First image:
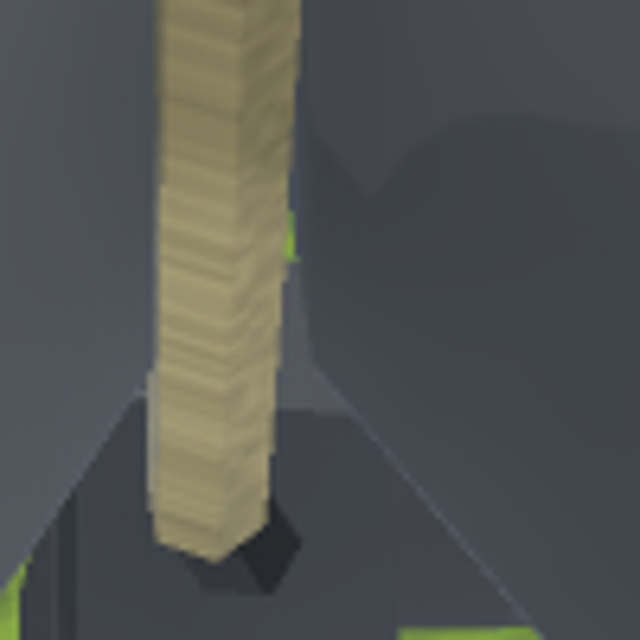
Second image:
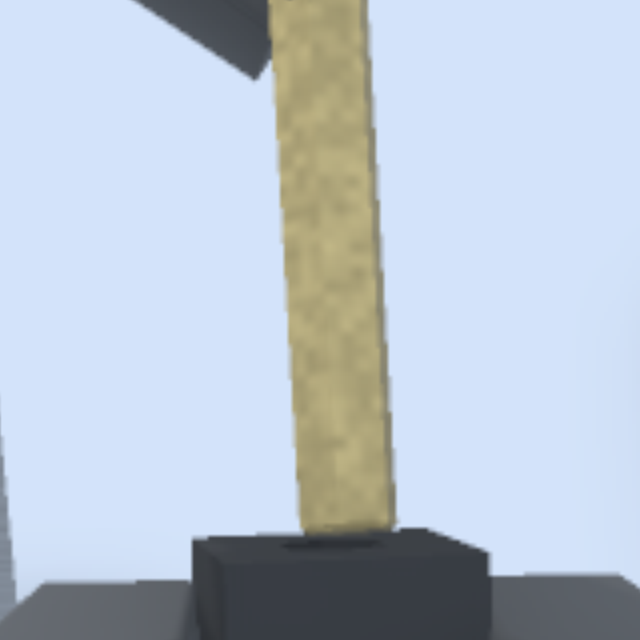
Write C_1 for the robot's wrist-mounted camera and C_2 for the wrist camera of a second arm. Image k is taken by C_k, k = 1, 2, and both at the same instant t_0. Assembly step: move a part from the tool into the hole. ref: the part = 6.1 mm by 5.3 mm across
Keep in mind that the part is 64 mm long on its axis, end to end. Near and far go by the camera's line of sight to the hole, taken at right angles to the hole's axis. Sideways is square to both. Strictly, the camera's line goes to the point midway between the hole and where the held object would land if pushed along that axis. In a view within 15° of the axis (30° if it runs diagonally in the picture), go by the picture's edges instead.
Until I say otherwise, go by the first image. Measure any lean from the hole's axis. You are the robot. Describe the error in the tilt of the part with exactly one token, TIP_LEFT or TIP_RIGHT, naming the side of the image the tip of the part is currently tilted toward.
TIP_RIGHT
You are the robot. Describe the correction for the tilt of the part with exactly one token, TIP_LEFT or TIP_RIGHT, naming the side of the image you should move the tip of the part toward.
TIP_LEFT
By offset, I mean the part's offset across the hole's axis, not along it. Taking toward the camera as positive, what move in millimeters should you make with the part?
0.7 mm
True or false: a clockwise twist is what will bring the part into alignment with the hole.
False
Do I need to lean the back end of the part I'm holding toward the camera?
No.
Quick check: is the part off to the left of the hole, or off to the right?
It's off to the left.
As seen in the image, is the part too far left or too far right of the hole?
Too far left
